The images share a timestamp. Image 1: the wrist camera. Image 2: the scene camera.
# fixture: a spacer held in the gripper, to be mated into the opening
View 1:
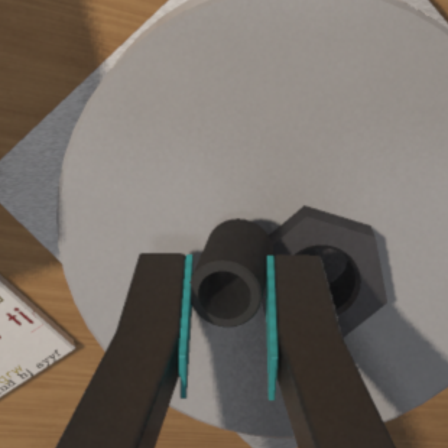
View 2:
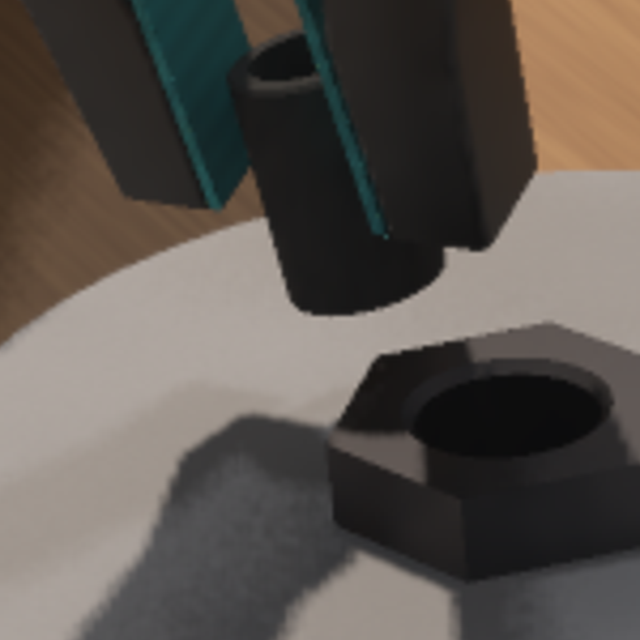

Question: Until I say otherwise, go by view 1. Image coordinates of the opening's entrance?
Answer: [320, 282]

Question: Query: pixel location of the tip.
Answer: [239, 249]

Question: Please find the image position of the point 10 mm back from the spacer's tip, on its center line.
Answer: [231, 273]

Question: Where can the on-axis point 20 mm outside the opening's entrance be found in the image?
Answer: [330, 329]

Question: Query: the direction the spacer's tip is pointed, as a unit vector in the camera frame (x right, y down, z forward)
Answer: [0.16, -0.36, 0.92]

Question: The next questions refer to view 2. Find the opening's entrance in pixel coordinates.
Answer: [506, 406]

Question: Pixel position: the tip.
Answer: [367, 277]

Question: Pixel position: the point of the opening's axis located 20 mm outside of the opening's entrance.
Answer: [484, 149]

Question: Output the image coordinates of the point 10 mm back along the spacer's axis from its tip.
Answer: [334, 156]

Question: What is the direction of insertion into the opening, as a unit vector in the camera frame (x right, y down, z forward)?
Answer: [0.13, 0.89, 0.44]

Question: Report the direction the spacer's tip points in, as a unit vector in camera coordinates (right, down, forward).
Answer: [0.27, 0.87, 0.41]

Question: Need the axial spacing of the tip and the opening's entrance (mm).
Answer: 4.2

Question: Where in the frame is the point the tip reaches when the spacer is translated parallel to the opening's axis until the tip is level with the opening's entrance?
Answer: [372, 327]

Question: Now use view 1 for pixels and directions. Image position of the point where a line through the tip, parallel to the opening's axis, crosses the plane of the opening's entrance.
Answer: [239, 241]

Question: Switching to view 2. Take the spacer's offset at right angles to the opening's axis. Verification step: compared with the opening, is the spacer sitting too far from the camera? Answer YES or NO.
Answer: YES

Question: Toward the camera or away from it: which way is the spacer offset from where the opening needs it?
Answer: Away

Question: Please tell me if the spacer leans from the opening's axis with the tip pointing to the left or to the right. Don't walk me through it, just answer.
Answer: right

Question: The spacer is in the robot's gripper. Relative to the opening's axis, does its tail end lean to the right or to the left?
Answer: left

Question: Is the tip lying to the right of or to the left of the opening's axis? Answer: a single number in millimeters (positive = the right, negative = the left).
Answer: -9.1

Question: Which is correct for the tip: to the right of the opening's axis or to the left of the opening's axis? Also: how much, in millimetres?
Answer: 9.1 mm left

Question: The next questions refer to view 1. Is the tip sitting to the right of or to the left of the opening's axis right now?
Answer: left

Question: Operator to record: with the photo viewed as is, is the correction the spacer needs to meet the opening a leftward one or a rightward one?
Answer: Rightward
